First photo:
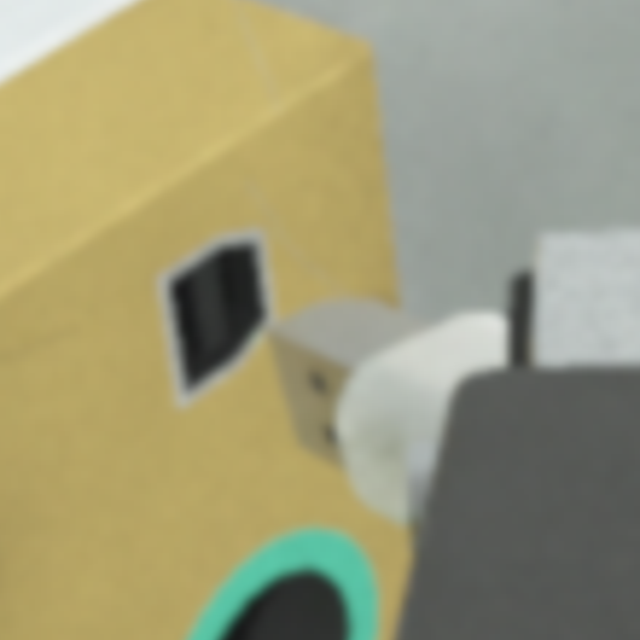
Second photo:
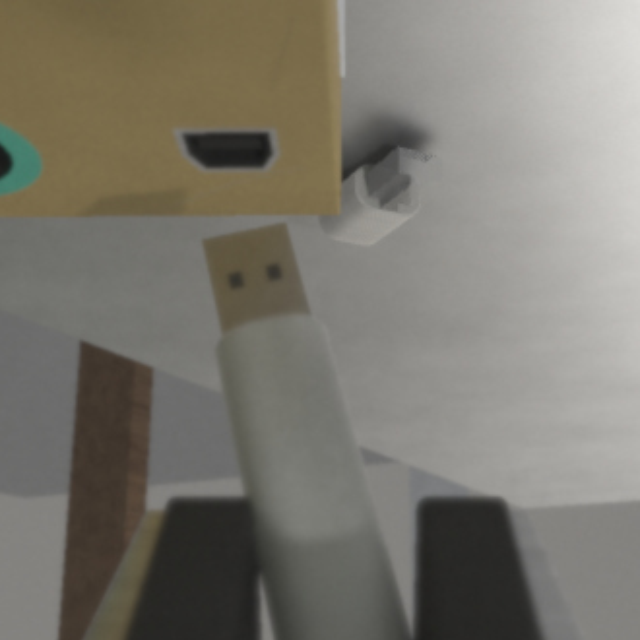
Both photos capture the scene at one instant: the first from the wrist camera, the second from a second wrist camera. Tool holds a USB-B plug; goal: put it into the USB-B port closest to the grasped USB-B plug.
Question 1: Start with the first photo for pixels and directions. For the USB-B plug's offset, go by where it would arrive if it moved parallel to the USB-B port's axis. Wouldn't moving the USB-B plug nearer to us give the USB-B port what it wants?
No
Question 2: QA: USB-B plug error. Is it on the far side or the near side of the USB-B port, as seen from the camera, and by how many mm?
Near side, 4 mm
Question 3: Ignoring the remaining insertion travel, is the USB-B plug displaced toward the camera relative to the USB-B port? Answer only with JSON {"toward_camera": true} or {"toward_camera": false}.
{"toward_camera": true}
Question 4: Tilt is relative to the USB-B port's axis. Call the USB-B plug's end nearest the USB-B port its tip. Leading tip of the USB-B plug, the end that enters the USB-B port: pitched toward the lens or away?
Away
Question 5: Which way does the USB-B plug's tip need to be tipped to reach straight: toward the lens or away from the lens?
Toward the lens, by 21°.
